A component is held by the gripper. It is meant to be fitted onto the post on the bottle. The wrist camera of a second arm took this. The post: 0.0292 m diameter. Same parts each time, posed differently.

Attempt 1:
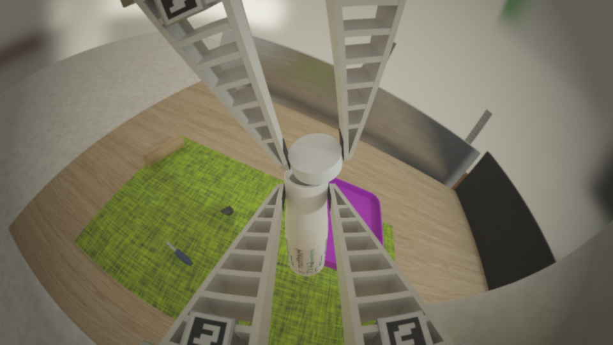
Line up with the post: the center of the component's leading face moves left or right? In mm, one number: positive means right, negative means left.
-7
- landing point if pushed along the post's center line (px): [316, 173]
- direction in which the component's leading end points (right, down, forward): [0.16, 0.60, 0.78]

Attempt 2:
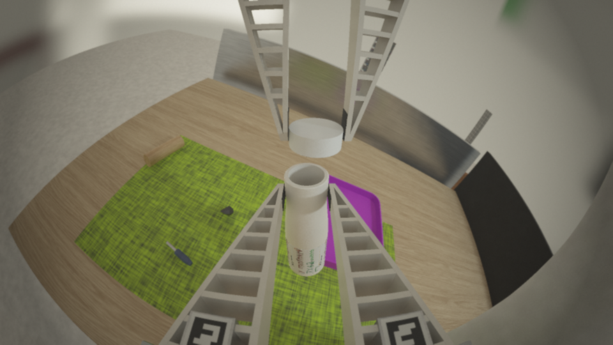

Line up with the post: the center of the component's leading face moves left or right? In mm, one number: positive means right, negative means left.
-5
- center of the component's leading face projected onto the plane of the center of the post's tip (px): [314, 171]
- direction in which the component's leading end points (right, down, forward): [-0.03, 0.82, 0.57]

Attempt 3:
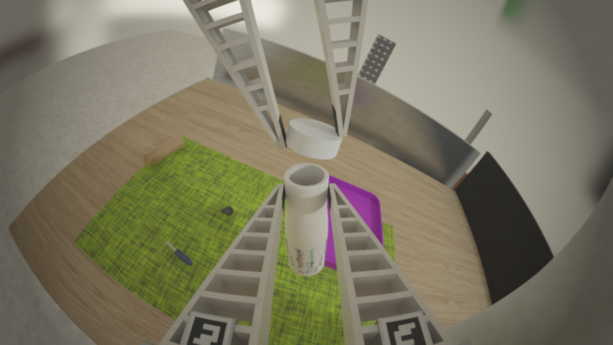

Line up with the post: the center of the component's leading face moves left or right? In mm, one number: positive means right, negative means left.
-3
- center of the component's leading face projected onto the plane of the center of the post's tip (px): [311, 173]
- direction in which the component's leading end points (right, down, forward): [-0.24, 0.83, 0.50]

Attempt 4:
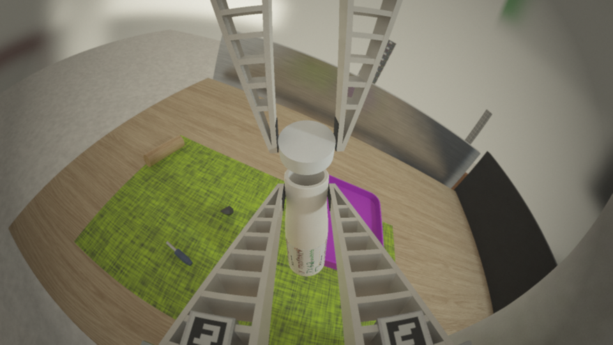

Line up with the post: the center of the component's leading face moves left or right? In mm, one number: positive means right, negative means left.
0
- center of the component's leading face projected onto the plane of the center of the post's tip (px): [306, 176]
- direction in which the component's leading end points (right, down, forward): [-0.01, 0.56, 0.83]

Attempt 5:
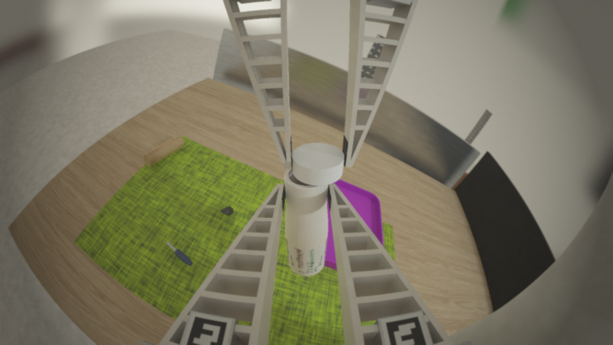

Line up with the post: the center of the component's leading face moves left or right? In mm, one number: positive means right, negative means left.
-7
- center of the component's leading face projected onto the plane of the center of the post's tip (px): [317, 174]
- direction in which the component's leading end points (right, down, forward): [0.00, 0.82, 0.57]

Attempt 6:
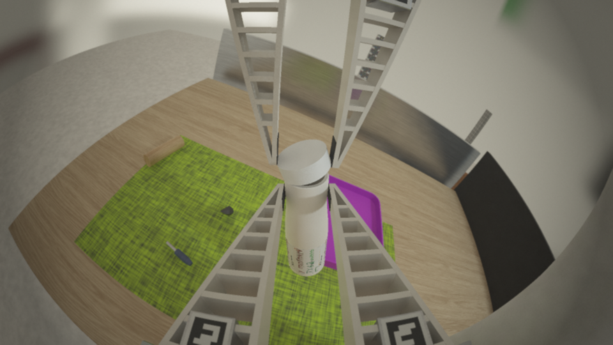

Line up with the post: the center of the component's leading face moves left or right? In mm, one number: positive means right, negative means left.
0
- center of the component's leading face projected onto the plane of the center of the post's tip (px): [306, 174]
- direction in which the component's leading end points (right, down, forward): [0.29, 0.77, 0.57]
